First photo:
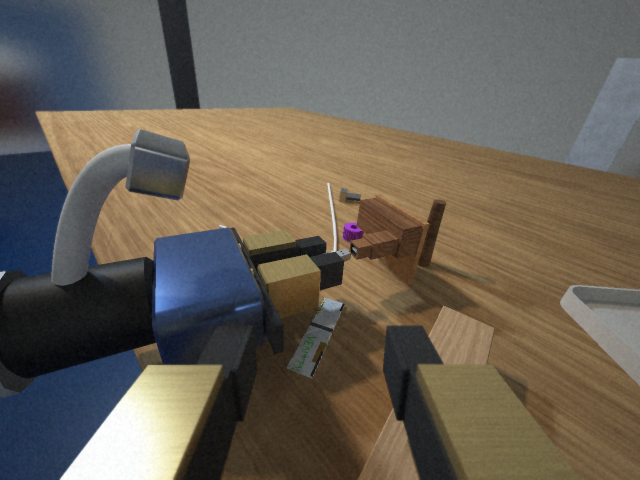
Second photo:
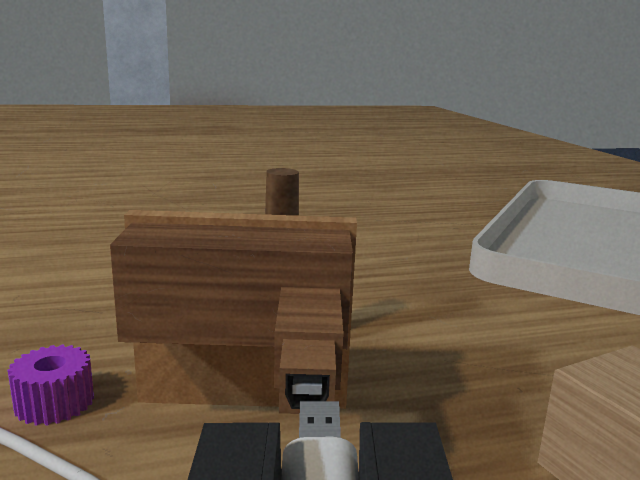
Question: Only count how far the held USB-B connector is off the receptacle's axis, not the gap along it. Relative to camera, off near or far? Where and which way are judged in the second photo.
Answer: Far

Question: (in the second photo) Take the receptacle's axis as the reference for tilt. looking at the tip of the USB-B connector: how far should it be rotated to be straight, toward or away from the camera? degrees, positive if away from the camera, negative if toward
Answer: +8°

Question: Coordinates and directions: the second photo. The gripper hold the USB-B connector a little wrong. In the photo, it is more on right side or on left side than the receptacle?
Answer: Right side

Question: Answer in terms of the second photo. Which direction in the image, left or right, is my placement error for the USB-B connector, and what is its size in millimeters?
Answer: Right, 2.8 mm

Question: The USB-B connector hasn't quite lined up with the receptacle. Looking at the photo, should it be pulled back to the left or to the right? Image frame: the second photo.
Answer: It should be pulled back to the left.
